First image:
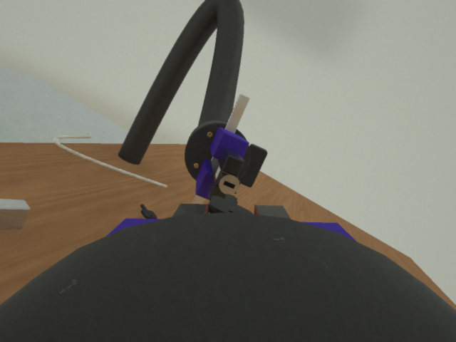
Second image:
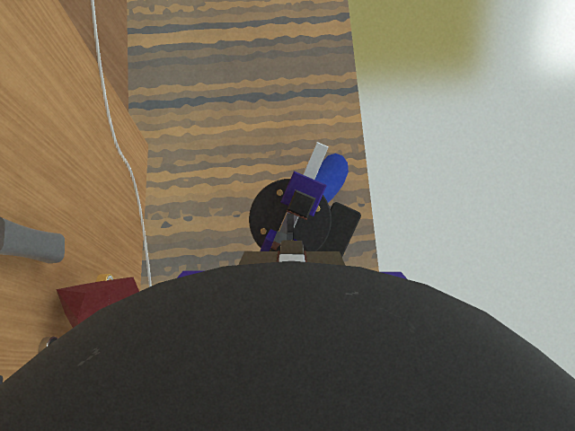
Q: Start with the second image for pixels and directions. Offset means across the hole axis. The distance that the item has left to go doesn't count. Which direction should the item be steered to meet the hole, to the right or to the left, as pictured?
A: It should be steered to the right.
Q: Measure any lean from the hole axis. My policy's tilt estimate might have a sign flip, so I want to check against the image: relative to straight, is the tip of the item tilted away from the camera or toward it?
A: The tip is tilted toward the camera.
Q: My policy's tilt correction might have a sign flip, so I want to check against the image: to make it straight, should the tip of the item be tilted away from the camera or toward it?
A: The tip should be tilted away from the camera.
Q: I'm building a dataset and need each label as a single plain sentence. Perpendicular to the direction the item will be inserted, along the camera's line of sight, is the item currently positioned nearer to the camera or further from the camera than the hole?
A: It is positioned further from the camera.
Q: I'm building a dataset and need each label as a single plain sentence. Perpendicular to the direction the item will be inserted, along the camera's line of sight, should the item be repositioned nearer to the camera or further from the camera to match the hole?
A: It should be repositioned nearer to the camera.
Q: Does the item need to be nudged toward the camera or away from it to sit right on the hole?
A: Toward it
